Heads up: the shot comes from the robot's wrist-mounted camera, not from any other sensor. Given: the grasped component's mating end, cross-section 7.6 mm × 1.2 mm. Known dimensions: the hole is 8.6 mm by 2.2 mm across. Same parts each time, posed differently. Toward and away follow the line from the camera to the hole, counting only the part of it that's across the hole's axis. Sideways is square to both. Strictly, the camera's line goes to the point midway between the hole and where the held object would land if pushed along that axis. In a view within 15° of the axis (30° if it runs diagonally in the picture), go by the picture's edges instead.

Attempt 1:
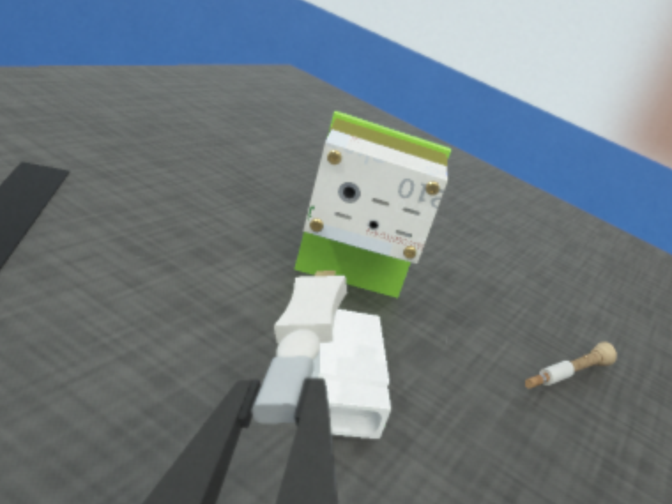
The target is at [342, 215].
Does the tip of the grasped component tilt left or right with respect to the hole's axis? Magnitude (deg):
1° right
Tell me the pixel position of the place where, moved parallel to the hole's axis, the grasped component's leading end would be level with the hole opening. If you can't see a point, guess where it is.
[344, 209]

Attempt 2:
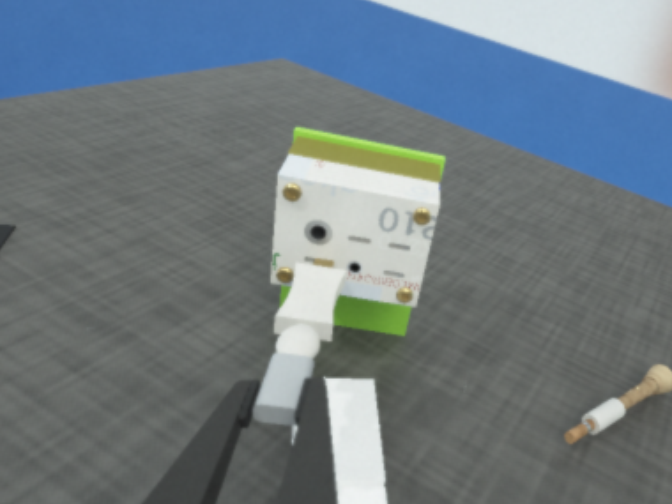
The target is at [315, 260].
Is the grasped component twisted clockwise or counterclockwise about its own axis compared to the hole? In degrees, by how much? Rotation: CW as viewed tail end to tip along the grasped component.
1° counterclockwise
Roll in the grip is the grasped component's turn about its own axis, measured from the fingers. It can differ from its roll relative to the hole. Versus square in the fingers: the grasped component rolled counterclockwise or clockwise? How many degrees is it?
13° clockwise
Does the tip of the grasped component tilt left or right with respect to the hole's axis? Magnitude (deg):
0°
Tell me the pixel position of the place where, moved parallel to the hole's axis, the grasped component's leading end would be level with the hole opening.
[324, 260]

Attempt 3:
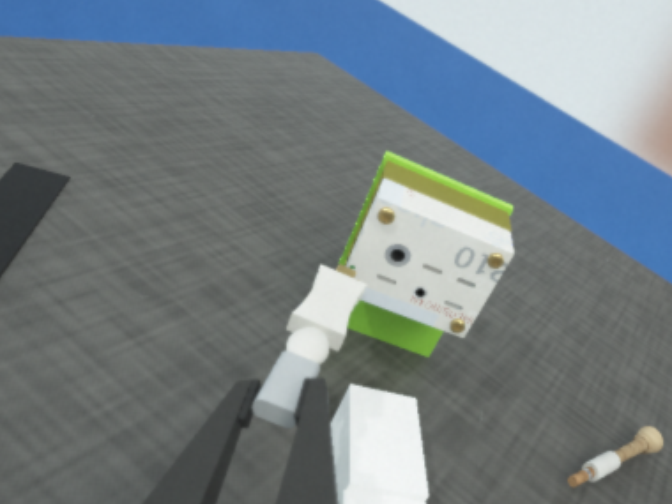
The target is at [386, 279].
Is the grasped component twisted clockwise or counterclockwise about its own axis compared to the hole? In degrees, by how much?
0°
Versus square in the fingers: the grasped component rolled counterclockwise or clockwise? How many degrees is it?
26° clockwise
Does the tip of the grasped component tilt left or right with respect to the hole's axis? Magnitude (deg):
5° right
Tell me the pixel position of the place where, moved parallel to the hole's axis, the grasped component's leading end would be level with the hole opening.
[351, 255]

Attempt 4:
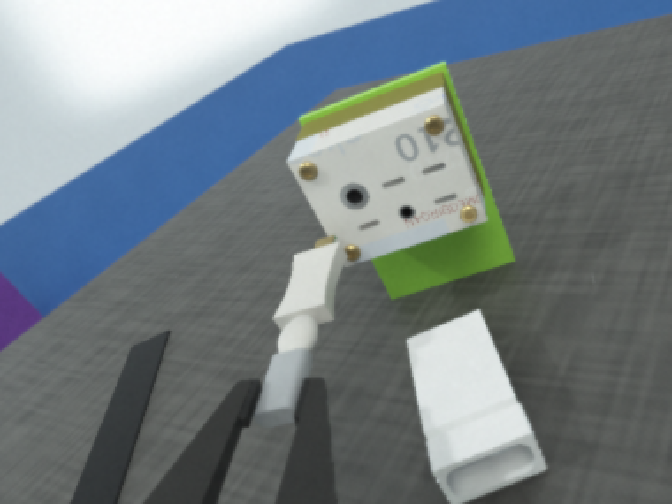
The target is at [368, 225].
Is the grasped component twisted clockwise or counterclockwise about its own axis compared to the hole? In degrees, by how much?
0°
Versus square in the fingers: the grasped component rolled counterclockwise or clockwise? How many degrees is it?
18° counterclockwise
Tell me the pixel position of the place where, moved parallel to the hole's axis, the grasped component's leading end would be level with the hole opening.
[325, 237]

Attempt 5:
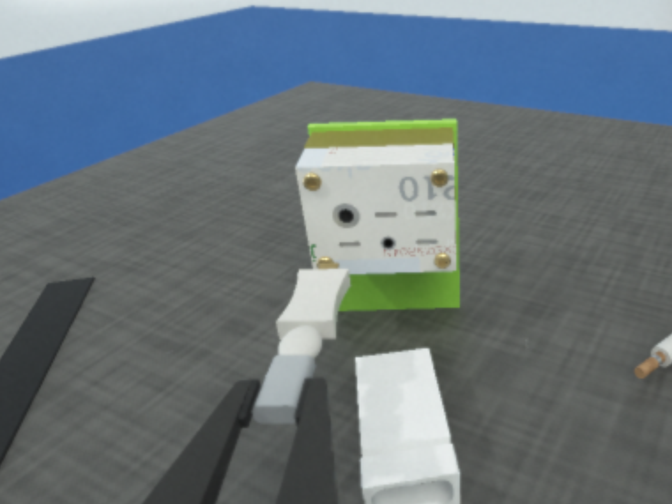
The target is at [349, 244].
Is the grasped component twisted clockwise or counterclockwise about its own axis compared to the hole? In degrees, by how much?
0°
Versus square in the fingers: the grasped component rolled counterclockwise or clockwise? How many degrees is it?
0°
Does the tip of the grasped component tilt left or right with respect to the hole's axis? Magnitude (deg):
2° right
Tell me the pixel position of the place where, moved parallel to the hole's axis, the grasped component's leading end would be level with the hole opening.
[333, 251]

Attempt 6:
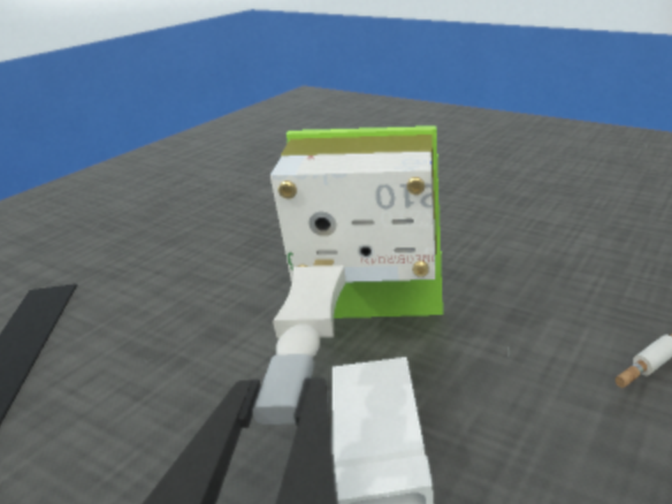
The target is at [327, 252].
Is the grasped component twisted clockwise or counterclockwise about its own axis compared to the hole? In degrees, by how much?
0°
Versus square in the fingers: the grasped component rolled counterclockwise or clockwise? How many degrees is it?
0°
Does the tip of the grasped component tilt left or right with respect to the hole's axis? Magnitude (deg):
0°
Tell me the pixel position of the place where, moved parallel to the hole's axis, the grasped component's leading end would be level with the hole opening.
[327, 252]

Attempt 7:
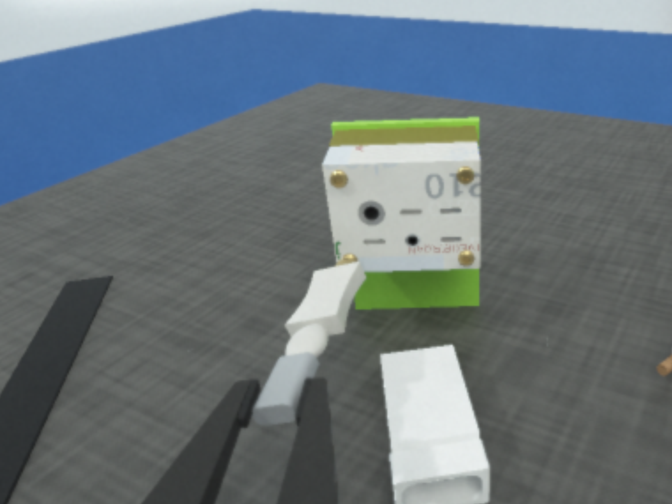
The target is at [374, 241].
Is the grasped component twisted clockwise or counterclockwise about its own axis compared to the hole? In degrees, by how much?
15° counterclockwise
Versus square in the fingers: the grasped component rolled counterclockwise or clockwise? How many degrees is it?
15° counterclockwise
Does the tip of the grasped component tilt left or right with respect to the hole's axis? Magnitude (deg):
6° right
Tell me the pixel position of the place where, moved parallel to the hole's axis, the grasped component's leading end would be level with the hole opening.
[350, 246]

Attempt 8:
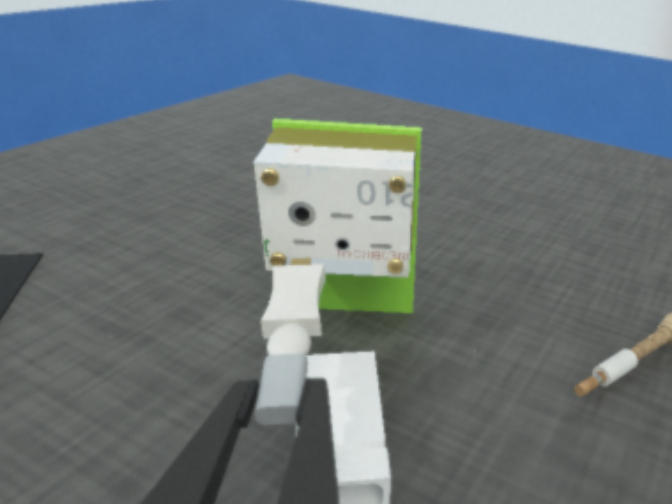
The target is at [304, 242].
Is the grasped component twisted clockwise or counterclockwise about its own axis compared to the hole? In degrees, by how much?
2° counterclockwise
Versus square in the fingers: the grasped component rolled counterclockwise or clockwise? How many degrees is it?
4° clockwise
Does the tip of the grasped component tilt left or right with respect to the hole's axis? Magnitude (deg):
6° left
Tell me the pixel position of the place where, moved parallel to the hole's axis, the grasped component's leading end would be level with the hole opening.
[306, 245]
